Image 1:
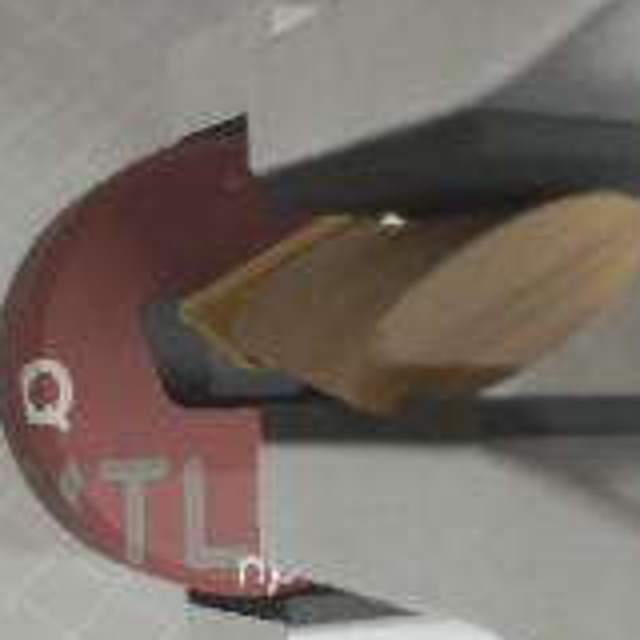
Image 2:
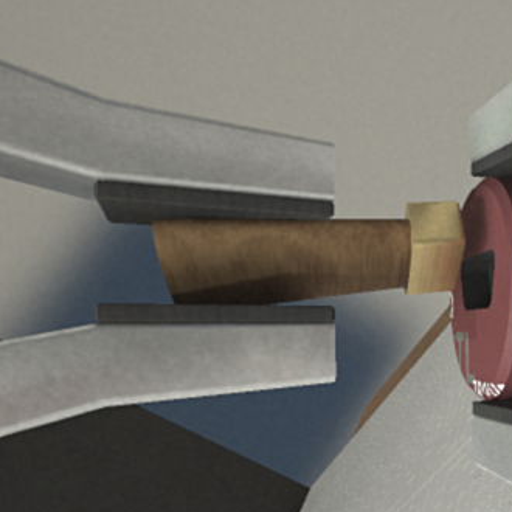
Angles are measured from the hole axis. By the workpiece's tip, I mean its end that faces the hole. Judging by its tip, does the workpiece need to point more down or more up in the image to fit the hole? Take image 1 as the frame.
down

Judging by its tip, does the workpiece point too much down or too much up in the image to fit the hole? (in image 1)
up

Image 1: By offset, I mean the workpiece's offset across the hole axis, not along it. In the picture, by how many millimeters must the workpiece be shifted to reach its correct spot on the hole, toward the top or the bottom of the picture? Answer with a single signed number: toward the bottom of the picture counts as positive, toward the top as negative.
+5.1 mm

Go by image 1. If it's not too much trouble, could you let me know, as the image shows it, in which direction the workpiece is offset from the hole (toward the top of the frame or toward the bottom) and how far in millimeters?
Toward the top of the frame, 5.1 mm

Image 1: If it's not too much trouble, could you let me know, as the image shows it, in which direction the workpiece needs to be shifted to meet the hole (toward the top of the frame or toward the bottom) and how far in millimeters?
Toward the bottom of the frame, 5.1 mm

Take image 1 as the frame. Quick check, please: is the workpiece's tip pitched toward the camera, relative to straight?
No

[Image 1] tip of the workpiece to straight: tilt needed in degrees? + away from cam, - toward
-3°

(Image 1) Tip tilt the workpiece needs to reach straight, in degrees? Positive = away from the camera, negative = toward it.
-3°

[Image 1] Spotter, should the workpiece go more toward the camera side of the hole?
Yes

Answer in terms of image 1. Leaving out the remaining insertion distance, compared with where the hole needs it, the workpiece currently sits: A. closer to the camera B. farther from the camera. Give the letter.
B

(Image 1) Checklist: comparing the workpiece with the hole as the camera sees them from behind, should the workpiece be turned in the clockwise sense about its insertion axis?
Yes

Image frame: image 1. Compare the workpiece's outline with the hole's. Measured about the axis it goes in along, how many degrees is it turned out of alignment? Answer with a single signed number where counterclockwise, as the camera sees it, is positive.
+31 degrees

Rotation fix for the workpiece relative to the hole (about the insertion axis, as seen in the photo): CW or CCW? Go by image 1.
CW
